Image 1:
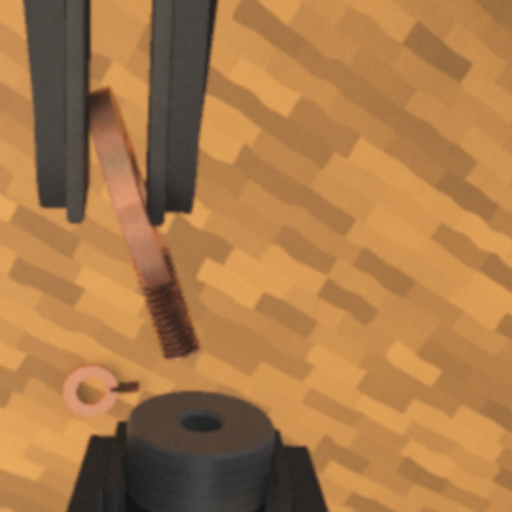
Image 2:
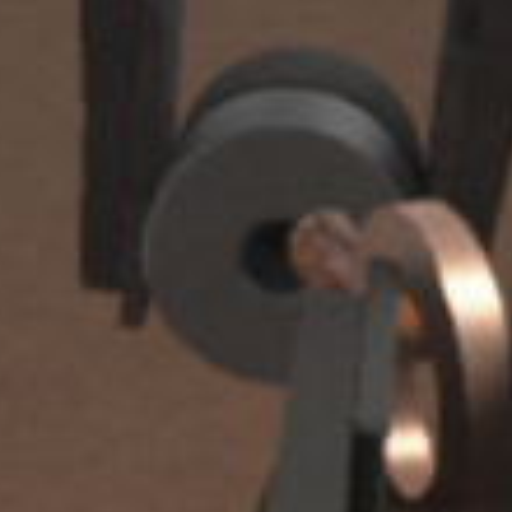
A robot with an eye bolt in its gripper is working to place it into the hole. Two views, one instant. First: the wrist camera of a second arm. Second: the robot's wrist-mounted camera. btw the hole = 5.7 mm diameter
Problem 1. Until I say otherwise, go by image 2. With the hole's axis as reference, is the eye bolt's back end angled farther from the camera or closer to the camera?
Farther
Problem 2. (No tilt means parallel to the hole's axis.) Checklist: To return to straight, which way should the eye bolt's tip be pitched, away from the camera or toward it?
The tip should be pitched 4° away from the camera.
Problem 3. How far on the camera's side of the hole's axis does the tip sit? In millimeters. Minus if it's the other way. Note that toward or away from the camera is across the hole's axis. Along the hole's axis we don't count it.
+6.1
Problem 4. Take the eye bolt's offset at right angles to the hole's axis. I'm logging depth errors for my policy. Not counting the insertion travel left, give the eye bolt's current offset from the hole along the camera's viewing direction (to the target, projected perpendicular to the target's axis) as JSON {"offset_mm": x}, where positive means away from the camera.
{"offset_mm": -6.1}
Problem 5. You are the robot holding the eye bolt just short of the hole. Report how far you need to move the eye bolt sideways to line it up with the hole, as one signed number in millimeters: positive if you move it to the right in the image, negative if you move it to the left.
-2.7 mm
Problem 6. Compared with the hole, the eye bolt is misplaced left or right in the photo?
Right
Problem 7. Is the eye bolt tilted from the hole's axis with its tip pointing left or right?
Left
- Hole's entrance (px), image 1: (201, 420)
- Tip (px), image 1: (182, 353)
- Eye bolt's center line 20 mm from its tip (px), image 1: (130, 193)
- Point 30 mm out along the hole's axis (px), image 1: (219, 195)
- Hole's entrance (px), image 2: (280, 261)
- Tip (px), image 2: (324, 243)
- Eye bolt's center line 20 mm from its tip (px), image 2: (423, 388)
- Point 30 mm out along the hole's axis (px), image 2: (246, 425)
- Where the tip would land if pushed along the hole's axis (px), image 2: (332, 188)
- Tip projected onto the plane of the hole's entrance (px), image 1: (177, 439)
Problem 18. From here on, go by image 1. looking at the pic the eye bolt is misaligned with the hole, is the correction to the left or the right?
to the right
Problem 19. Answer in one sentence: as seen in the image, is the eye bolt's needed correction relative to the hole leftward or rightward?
Its needed correction is rightward.
